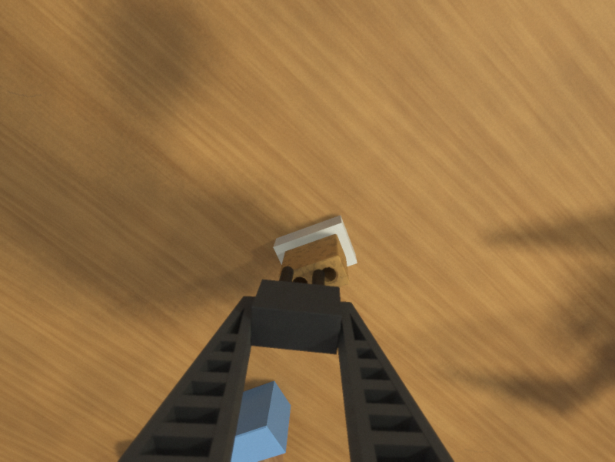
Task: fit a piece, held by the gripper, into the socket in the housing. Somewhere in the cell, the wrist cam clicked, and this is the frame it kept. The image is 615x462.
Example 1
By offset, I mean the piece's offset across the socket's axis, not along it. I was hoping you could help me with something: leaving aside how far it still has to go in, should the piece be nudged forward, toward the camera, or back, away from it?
back

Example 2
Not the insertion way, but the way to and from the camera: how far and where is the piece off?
3 mm too close to the camera

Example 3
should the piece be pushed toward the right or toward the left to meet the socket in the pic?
toward the right

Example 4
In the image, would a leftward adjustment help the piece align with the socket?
No

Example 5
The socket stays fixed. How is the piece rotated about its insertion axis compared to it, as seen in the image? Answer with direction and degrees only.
clockwise 26 degrees

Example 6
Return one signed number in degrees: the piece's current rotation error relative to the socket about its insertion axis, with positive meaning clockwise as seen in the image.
26

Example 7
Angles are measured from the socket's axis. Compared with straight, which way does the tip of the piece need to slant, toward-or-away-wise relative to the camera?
Toward the camera
